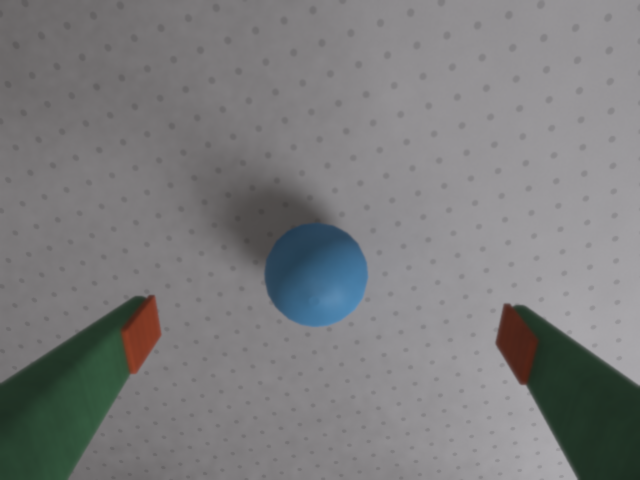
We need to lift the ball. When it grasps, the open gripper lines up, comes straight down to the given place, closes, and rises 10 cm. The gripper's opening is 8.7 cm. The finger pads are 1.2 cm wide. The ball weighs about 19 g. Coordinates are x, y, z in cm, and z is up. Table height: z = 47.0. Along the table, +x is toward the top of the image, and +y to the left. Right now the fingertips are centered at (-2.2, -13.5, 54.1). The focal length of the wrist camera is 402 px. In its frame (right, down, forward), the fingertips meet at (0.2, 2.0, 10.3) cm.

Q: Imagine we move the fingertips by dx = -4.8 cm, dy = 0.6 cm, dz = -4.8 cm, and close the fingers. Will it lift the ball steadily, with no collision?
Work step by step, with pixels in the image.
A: Open fingertips: (209, 349) and (419, 355)
Their height above the table: 2.2 cm
Way in: clear.
Between the pads: nothing. They close 0.9 cm to the side of it.
Answer: No
